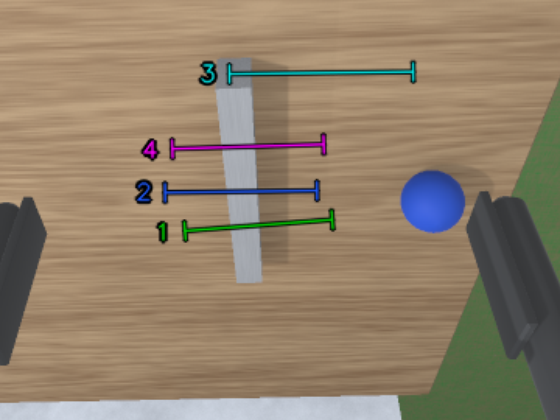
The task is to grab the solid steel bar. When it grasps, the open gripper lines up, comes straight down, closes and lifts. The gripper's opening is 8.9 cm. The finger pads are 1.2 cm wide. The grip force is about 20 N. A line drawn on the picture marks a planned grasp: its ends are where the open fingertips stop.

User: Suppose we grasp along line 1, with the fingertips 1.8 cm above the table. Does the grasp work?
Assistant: Yes.
